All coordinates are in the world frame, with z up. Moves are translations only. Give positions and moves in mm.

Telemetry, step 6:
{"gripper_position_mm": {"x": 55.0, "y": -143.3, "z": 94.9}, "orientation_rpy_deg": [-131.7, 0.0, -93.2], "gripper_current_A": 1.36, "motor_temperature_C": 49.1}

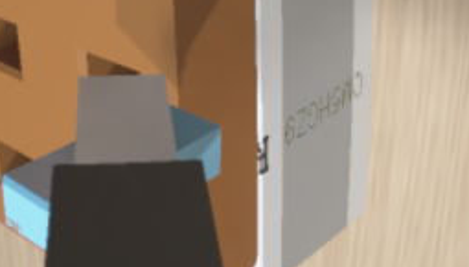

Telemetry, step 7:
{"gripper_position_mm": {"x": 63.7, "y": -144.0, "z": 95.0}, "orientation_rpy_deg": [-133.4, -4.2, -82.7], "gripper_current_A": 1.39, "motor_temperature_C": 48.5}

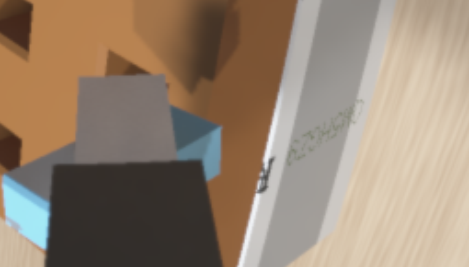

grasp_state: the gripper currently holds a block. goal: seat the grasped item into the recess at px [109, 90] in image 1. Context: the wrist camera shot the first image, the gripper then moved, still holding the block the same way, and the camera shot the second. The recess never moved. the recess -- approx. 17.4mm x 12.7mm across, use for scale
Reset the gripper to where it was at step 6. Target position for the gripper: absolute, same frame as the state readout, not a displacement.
{"x": 55.0, "y": -143.3, "z": 94.9}
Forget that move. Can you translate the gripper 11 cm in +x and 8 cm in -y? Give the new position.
{"x": 173.7, "y": -224.0, "z": 95.0}
